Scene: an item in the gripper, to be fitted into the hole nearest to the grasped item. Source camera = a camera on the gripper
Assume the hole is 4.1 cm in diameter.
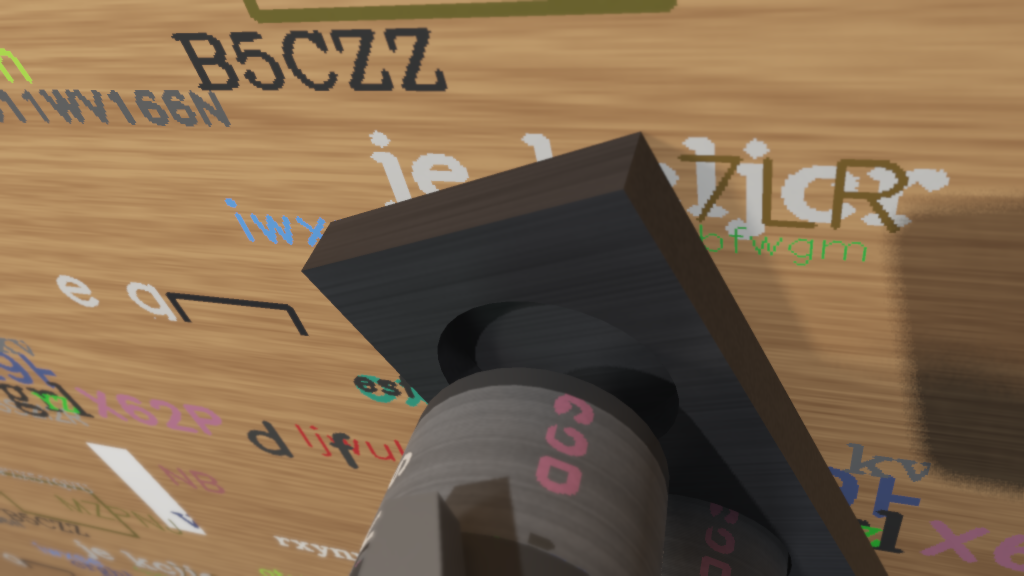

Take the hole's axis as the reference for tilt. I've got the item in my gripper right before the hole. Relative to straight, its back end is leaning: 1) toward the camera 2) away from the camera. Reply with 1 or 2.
1
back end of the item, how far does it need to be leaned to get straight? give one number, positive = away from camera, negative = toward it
+15°
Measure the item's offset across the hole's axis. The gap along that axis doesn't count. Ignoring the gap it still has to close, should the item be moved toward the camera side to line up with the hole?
No
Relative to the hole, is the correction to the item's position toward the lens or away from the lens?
Away from the lens
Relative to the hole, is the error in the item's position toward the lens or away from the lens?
Toward the lens
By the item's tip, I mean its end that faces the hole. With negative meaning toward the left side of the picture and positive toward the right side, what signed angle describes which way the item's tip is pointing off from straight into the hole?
-2°
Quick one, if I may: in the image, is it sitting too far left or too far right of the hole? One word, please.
right
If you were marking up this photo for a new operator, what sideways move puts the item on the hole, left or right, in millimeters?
Left, 1.5 mm
